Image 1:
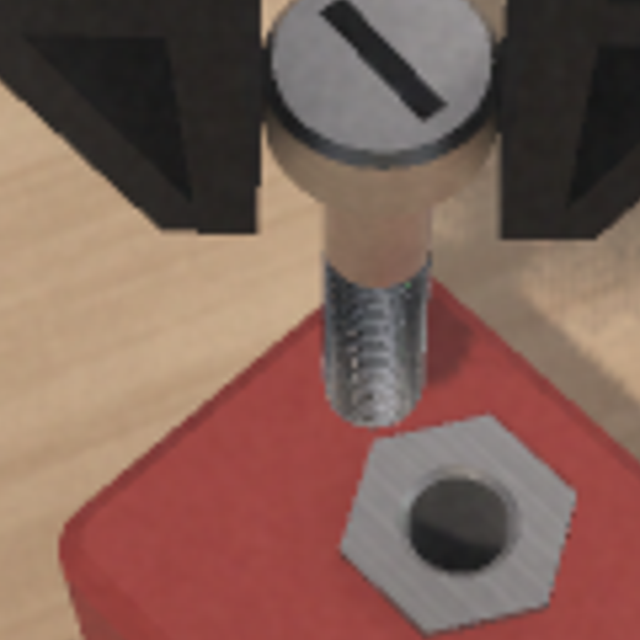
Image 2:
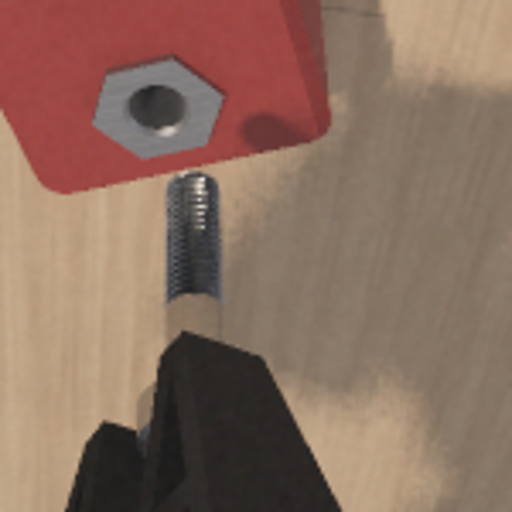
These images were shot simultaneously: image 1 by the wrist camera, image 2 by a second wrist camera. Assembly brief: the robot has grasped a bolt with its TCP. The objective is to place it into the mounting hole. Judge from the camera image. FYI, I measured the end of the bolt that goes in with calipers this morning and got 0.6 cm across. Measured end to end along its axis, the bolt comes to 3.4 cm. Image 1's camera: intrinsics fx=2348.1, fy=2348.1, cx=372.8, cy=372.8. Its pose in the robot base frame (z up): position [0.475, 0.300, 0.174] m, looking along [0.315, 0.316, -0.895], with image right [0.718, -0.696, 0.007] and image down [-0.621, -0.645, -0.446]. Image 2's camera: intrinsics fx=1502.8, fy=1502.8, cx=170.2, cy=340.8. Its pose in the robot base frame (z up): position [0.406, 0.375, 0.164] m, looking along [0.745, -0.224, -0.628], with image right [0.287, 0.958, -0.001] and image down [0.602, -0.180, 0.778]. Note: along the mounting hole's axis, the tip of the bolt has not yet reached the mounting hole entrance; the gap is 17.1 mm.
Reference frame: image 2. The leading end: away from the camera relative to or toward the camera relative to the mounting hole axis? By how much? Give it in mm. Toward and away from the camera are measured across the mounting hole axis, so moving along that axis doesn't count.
toward, 4.4 mm

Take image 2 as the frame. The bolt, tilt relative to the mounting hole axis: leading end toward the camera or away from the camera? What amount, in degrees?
toward, 0.4°
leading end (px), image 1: [373, 385]
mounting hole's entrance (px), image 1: [459, 521]
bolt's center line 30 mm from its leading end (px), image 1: [380, 107]
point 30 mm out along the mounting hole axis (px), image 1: [480, 305]
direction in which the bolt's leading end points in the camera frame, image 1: [-0.01, 0.45, 0.89]
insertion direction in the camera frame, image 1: [-0.01, 0.45, 0.90]
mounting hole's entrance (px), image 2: [157, 111]
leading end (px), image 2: [192, 188]
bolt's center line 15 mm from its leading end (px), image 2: [194, 294]
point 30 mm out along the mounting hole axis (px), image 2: [155, 305]
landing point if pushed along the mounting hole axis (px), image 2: [191, 82]
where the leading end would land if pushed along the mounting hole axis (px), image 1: [371, 500]
